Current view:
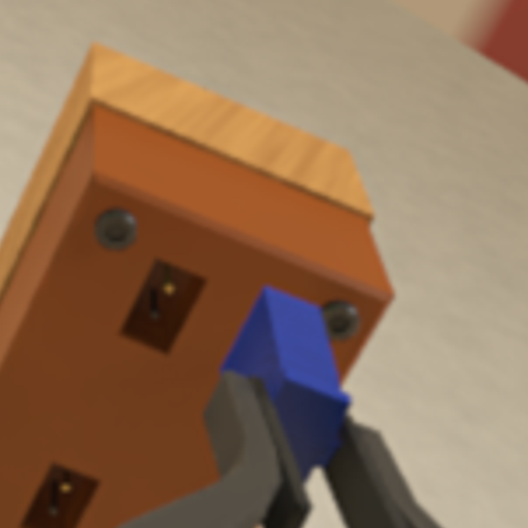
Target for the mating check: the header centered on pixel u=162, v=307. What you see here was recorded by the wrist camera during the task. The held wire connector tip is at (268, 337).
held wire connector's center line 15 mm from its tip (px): (282, 404)
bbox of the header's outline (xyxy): [117, 257, 208, 355]
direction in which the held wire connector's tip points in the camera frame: [0.05, -0.40, 0.91]

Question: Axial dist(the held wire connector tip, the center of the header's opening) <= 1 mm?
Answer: no
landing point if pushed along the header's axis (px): (252, 256)
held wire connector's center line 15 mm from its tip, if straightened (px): (282, 404)

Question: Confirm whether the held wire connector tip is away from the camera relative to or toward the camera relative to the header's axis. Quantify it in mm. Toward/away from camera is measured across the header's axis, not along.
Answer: toward, 5 mm

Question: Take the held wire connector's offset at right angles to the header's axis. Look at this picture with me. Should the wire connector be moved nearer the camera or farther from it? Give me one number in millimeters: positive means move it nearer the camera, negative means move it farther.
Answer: -5 mm

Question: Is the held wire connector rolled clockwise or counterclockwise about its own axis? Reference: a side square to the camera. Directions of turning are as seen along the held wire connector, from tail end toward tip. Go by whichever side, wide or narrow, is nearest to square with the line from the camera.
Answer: clockwise

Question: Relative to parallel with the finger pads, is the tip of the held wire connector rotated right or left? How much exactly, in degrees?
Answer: 0°
